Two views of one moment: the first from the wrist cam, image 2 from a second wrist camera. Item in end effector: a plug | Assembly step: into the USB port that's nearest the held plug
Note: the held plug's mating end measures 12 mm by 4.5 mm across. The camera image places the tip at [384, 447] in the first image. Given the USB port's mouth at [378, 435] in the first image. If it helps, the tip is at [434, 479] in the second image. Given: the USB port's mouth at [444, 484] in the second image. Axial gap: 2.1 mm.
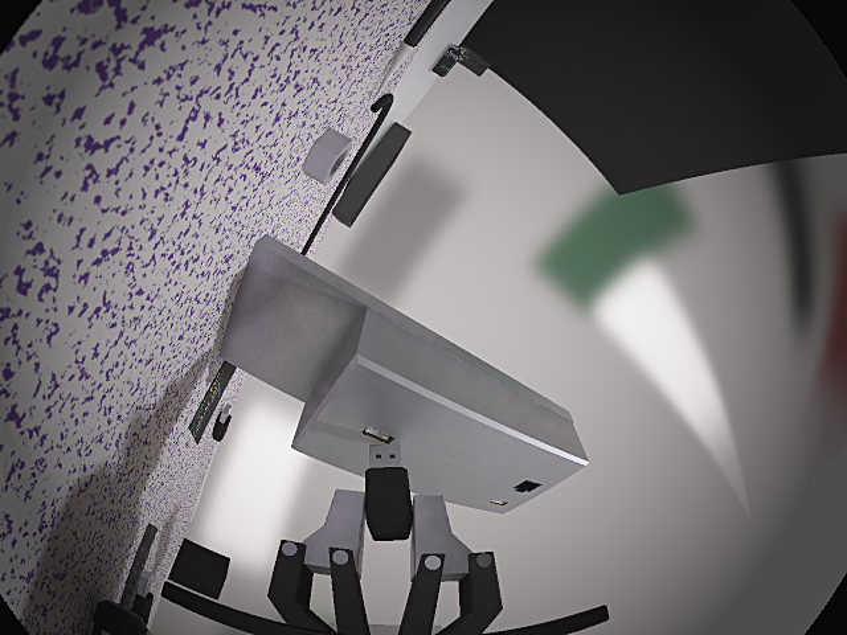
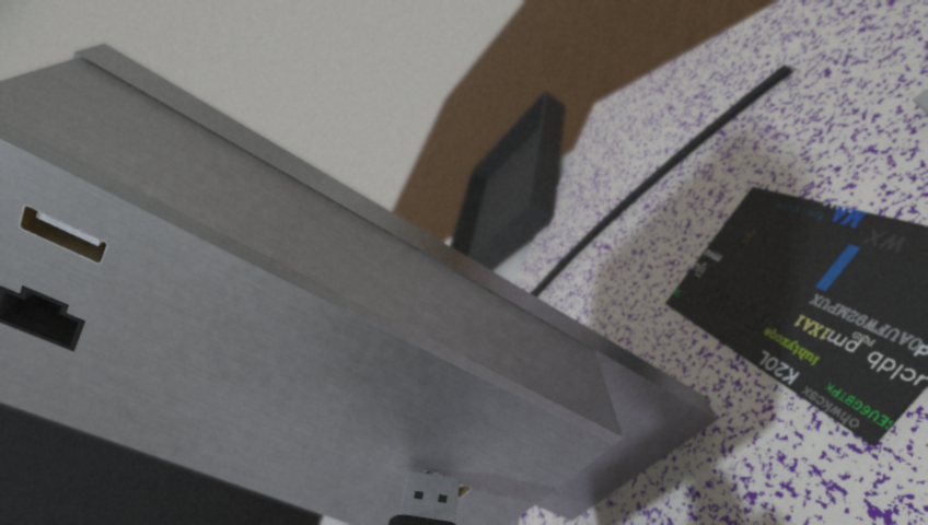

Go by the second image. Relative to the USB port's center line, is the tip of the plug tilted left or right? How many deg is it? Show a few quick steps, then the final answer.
Tip at [434, 479]
10 mm back along its center line: [426, 521]
If it were straight, that would be at [432, 522]
The difference has a component of 5.1 px left
At about 4.69 px/mm, that's 5.1 / 4.69 = 1.1 mm
Its back end leans asin(1.1 / 10) = 6° that way, so its tip points right
Answer: Right, 6 degrees
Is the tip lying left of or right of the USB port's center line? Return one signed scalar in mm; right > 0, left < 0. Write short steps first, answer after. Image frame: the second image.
Tip at [434, 479], USB port at [444, 484]
Gap along the axis ≈ 2.1 mm
Pushed straight in, it lands at [434, 471]
Its miss has a component of 10.5 px left
Scale that way ≈ 4.22 px/mm
Offset = 10.5 / 4.22 = 2.5 mm
Answer: -2.5
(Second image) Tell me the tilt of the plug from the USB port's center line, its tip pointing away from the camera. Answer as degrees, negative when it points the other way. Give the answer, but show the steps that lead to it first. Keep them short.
Tip at [434, 479]
10 mm back along its center line: [426, 521]
If it were straight, that would be at [432, 522]
The difference has a component of 0.3 px toward the camera
At about 2.61 px/mm, that's 0.3 / 2.61 = 0.1 mm
Its back end leans asin(0.1 / 10) = 1° that way, so its tip points away from the camera
Answer: 1
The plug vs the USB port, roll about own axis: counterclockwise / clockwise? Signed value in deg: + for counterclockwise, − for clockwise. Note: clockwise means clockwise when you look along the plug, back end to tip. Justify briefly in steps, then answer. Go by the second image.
Across its tip, its midline runs from [408, 476] to [459, 483]
Matched to the USB port, that would run from [412, 468] to [455, 490]
So it's rolled about 30° counterclockwise
Answer: 30
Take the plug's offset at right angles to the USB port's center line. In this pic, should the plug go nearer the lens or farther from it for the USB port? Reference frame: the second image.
Farther
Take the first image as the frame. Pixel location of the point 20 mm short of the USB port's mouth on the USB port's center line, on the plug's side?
[373, 480]
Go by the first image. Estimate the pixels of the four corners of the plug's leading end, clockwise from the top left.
[369, 444], [400, 443], [399, 450], [369, 450]
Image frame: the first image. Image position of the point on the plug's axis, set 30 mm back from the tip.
[389, 518]
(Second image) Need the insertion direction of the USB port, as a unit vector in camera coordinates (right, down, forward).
[-0.01, -0.54, 0.84]
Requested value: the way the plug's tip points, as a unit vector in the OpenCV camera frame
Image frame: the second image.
[0.10, -0.53, 0.84]
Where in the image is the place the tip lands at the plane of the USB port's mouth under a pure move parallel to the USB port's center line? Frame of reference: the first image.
[384, 443]
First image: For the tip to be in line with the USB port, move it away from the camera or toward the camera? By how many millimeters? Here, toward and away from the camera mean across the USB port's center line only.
Toward, 4.6 mm
